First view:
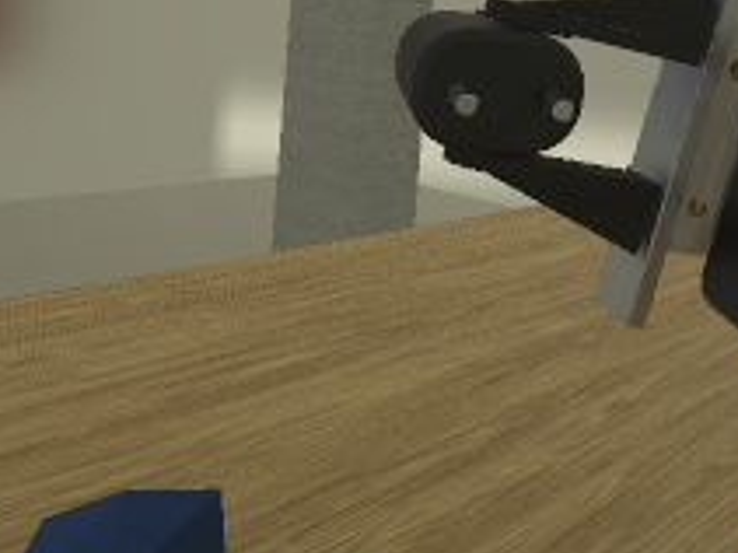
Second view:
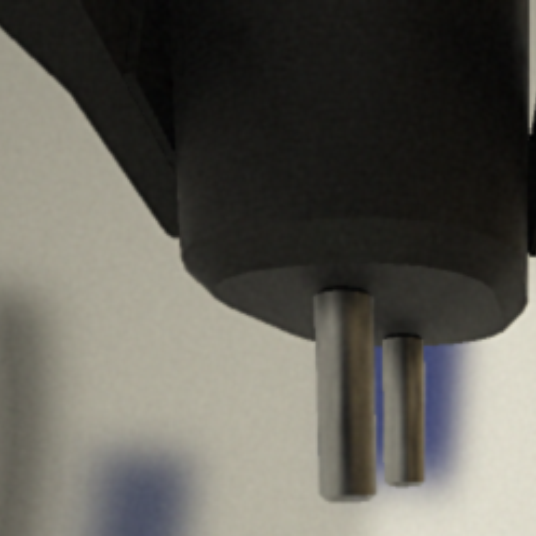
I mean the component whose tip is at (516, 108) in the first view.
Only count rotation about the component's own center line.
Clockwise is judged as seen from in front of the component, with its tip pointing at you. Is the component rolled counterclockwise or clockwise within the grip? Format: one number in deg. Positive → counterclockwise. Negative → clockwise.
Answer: 10
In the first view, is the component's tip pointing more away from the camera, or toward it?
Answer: toward
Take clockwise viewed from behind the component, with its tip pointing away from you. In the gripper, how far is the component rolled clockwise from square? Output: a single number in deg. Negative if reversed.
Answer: 10
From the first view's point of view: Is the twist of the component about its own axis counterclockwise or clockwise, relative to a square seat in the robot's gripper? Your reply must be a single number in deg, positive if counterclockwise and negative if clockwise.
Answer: 10
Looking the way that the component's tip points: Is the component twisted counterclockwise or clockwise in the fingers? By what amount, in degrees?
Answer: clockwise, 10°
